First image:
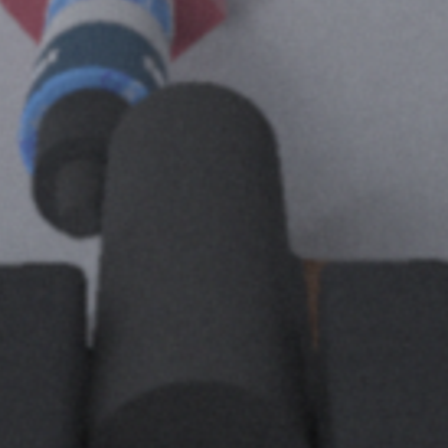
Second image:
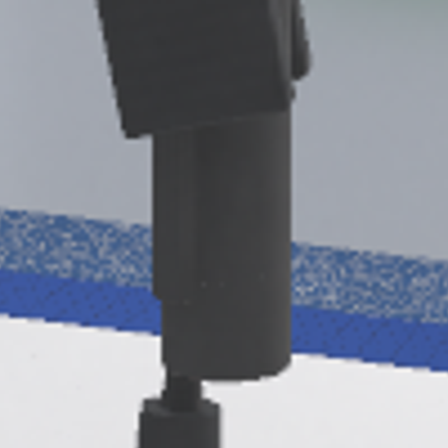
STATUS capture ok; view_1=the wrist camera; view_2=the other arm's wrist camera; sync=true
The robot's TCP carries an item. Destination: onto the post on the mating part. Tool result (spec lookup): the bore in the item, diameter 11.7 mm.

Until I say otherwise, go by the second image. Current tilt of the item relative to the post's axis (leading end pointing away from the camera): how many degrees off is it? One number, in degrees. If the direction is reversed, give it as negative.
0

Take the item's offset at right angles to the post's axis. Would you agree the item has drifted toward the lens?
Yes

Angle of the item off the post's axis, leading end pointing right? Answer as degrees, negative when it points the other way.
4

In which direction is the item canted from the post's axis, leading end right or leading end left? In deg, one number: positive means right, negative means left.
4

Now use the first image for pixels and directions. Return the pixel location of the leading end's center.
(194, 159)

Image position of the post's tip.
(79, 222)

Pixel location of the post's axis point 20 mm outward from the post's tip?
(63, 330)

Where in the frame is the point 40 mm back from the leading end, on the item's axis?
(196, 428)

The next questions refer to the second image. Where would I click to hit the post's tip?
(185, 344)

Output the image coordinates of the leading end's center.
(226, 365)

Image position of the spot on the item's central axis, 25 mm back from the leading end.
(226, 156)

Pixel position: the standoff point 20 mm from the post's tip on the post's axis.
(196, 183)

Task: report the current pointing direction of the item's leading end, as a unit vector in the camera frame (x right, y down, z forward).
[-0.01, 0.99, 0.13]

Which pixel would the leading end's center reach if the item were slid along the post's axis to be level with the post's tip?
(225, 370)

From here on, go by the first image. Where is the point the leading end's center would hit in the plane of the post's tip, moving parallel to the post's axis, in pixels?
(194, 157)

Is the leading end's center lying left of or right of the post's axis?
right

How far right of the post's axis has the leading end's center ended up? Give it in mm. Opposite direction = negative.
10
